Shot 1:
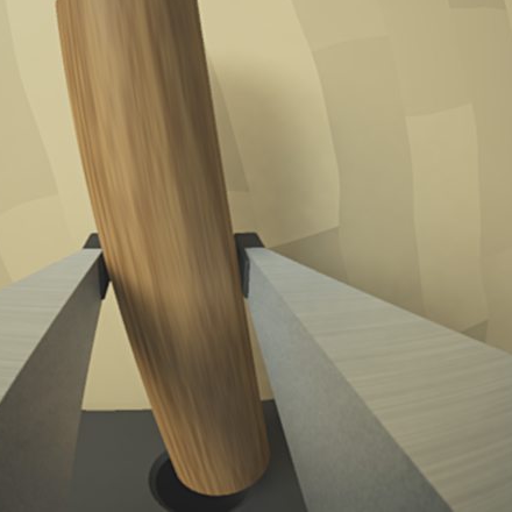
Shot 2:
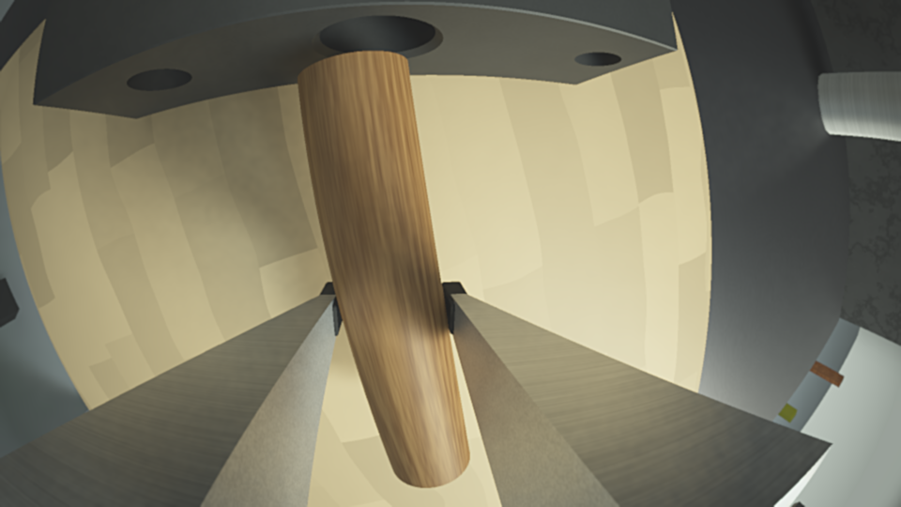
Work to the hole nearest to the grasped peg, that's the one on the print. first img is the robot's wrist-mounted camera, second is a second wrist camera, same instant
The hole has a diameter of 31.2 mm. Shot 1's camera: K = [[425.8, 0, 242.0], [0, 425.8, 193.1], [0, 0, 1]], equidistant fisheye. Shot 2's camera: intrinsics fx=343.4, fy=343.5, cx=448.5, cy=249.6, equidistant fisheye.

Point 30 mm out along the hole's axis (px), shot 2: (380, 149)
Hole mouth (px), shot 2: (377, 42)
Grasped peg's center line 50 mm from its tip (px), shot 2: (381, 252)
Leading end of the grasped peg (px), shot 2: (352, 71)
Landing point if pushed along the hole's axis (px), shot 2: (352, 44)
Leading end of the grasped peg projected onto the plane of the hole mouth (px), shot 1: (223, 472)
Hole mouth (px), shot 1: (202, 476)
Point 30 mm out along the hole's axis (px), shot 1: (193, 412)
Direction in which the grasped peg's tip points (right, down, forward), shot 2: [-0.14, -0.96, -0.24]
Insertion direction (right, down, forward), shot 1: [0.03, 0.97, 0.24]

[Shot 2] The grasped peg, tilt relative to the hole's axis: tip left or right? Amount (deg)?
Left, 6°
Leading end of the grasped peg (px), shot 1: (221, 457)
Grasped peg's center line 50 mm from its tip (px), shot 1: (188, 331)
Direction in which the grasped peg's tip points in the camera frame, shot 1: [0.14, 0.95, 0.26]

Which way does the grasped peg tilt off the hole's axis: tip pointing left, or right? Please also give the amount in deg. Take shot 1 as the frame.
Right, 6°

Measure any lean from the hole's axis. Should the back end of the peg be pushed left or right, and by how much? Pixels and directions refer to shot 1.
Right, 6°
